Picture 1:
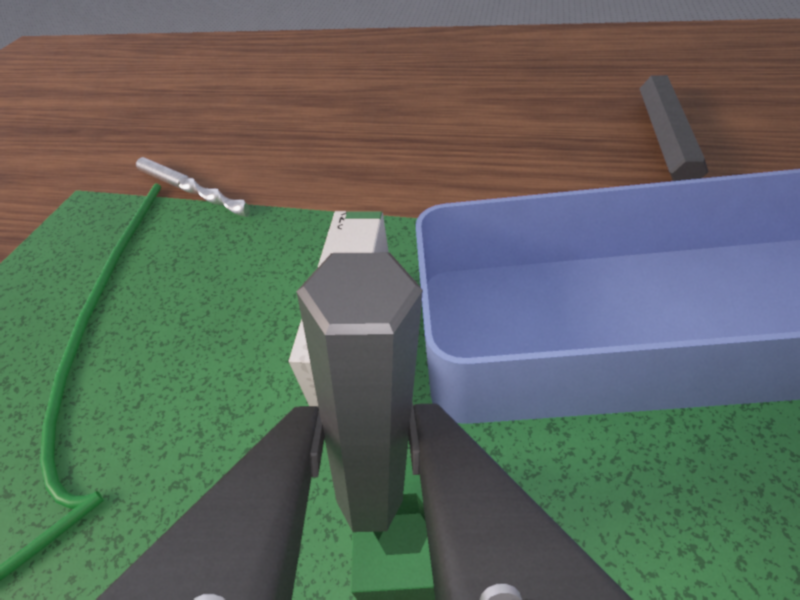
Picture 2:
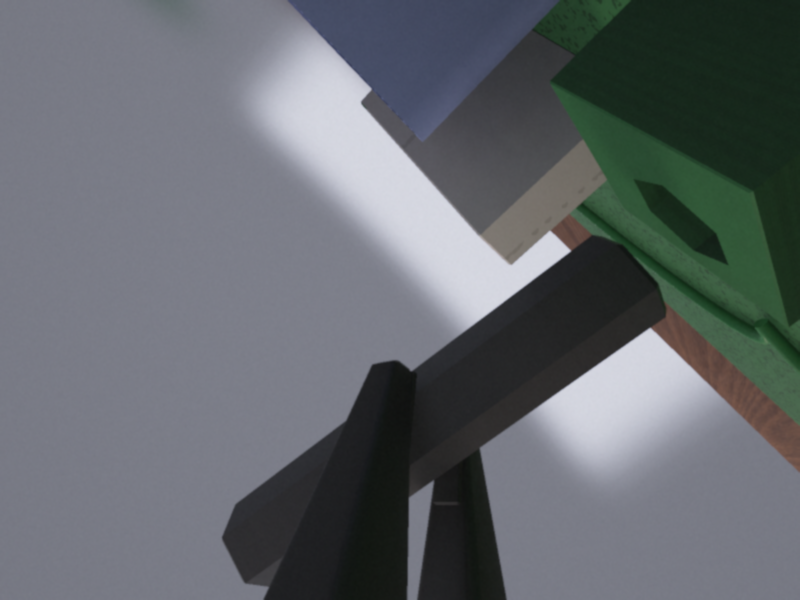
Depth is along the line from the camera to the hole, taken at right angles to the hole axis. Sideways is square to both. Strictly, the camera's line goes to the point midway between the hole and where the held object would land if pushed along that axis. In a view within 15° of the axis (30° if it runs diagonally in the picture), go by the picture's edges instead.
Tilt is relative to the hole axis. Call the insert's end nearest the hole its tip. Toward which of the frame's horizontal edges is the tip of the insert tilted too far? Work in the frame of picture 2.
Toward the bottom edge
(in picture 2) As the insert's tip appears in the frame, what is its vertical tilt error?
Tip tilted down
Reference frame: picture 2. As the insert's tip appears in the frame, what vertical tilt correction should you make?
Tip tilted up
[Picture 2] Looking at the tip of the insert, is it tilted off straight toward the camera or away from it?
Away
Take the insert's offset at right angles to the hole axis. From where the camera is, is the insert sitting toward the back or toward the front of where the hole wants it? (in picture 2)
back
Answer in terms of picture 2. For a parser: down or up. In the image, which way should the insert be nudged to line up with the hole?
up
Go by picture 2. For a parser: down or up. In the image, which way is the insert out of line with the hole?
down
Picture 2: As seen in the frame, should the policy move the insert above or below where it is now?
Above
